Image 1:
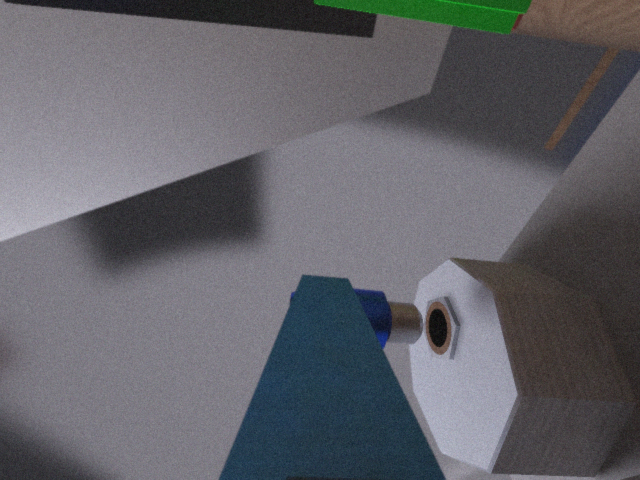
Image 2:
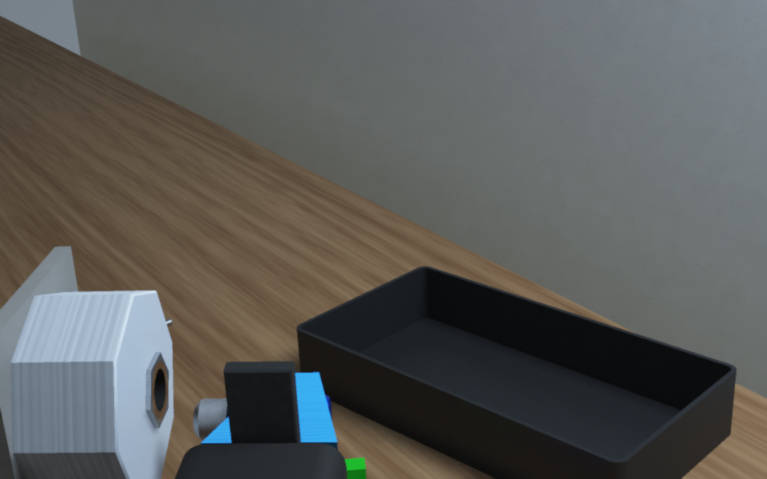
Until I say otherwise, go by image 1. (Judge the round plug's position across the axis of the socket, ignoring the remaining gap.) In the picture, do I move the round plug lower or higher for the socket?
Move it lower in the picture.
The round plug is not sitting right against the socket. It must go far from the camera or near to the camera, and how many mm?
Far from the camera, by 10.5 mm.
